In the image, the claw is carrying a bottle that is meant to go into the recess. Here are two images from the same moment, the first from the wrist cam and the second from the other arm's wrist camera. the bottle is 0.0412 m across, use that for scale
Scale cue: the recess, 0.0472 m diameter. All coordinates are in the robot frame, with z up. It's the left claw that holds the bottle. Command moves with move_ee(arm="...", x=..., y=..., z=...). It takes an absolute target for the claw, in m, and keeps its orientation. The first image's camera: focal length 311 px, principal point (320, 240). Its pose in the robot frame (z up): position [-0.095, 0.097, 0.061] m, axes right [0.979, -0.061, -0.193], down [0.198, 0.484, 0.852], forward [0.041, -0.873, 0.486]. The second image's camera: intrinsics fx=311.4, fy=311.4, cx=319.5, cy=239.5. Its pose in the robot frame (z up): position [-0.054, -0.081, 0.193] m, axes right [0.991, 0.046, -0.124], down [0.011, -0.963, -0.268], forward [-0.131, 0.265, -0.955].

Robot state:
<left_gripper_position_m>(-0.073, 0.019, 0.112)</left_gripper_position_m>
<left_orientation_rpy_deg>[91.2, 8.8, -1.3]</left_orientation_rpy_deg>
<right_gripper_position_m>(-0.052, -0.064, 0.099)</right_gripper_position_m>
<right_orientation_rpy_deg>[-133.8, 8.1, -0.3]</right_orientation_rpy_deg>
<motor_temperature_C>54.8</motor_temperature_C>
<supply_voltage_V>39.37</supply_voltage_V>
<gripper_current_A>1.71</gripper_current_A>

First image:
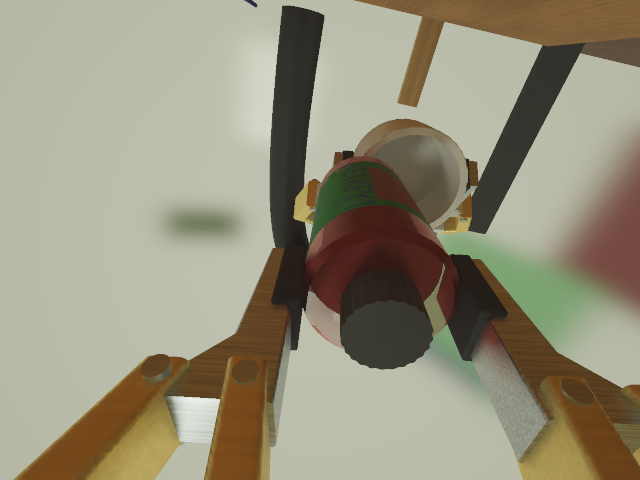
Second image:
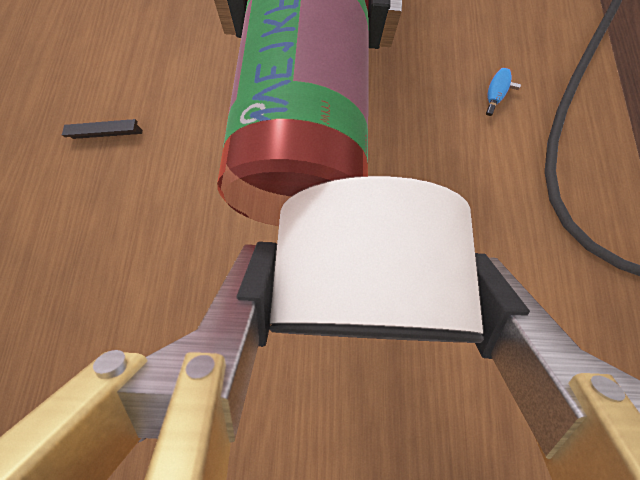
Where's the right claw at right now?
(-0.052, -0.064, 0.099)
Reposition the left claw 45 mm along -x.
move_ee(arm="left", x=-0.118, y=0.019, z=0.112)
